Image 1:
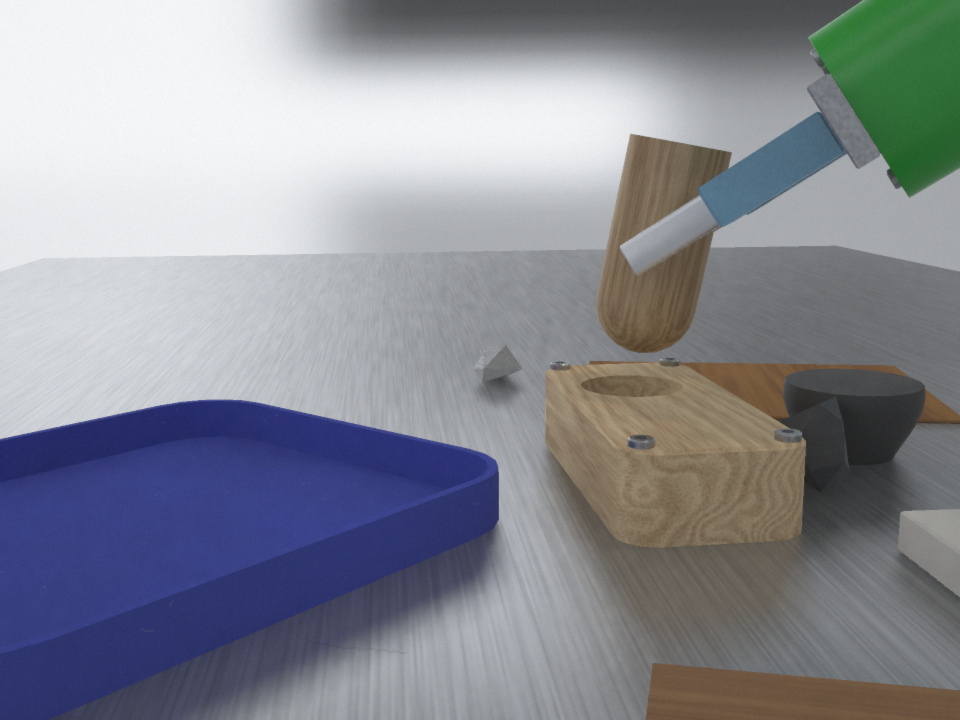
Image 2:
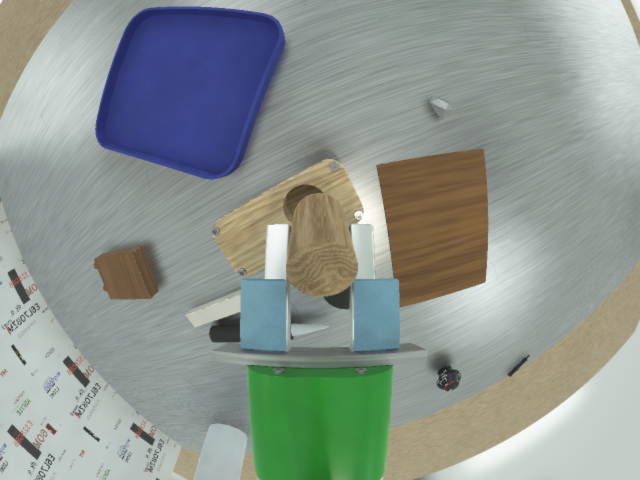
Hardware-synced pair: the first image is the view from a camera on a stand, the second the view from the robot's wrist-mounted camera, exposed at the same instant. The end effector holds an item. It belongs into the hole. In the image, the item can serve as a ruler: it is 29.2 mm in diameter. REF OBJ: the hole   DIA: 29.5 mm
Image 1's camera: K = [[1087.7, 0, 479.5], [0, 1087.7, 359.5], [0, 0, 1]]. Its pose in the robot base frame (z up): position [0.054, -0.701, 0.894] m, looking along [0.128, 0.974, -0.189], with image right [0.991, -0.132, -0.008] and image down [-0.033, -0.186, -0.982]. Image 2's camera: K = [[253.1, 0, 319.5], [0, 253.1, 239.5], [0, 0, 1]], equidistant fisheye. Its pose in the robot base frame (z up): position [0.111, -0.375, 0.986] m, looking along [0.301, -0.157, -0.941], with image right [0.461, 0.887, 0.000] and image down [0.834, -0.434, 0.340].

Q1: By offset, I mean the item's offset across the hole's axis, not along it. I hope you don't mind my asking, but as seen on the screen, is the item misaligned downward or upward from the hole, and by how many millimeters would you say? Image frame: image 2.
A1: Upward, 0.8 mm
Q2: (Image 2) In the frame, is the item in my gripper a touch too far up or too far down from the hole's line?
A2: up
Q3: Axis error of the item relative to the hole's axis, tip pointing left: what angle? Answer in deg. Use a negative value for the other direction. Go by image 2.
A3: 2
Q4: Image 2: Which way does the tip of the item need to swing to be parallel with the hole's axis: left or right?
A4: Right
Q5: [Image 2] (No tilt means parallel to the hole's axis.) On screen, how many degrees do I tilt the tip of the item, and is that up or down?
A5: 11°, down
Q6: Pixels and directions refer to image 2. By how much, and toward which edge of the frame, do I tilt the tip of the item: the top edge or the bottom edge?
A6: 11° toward the bottom edge
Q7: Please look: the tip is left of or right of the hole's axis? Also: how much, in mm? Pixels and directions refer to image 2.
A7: Right, 8.3 mm
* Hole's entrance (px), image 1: (631, 385)
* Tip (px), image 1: (635, 350)
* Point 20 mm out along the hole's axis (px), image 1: (632, 317)
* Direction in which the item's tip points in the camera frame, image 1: [-0.18, 0.96, 0.22]
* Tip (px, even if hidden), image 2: (318, 208)
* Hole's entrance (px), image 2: (305, 207)
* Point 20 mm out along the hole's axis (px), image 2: (303, 214)
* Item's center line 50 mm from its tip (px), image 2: (321, 254)
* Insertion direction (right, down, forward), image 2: [0.00, -0.34, 0.94]
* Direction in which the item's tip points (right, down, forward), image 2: [-0.03, -0.51, 0.86]
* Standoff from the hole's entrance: 8.9 mm
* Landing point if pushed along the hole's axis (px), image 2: (318, 205)
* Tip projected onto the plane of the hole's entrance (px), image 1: (634, 379)
